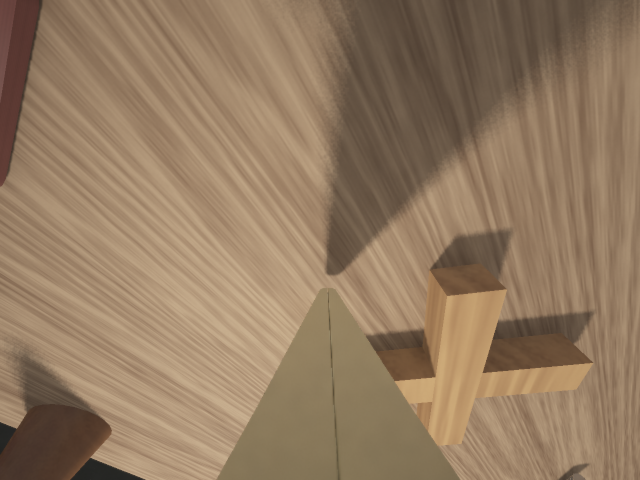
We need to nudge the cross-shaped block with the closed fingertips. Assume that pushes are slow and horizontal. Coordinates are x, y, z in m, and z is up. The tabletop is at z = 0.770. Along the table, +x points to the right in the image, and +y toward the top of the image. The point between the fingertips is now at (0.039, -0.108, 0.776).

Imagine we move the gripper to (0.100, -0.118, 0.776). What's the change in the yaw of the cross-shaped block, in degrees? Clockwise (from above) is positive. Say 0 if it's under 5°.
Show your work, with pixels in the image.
The push goes from (327, 291) to (471, 308).
In the image, it goes mostly right.
The center of mass is at (448, 371). Projected to the push's height, it's at (446, 367).
The push's line passes above the center of mass.
Pushing right, above the center of mass, turns it clockwise.
Answer: 18

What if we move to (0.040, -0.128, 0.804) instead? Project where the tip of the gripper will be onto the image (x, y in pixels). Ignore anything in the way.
(334, 392)

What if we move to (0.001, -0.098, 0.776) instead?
(230, 270)
